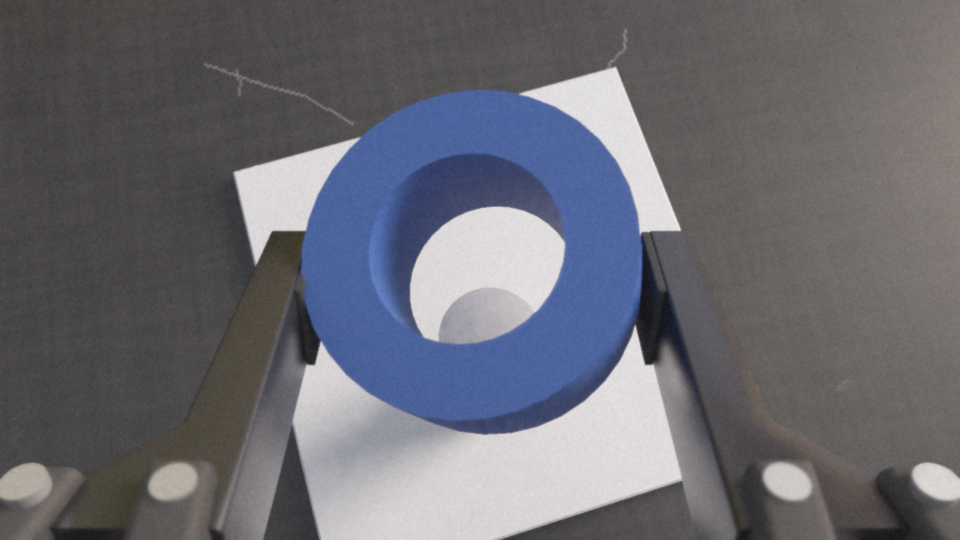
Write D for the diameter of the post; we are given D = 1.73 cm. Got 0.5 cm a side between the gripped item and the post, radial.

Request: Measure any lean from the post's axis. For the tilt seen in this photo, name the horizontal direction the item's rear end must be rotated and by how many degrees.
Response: Right, 11°
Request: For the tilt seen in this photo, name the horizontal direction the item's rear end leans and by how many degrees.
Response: Left, 11°
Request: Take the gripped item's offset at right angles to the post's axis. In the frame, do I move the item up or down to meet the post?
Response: down
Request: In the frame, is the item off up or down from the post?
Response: up
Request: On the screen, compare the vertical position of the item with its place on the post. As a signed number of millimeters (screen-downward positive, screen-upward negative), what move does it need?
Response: +7.1 mm
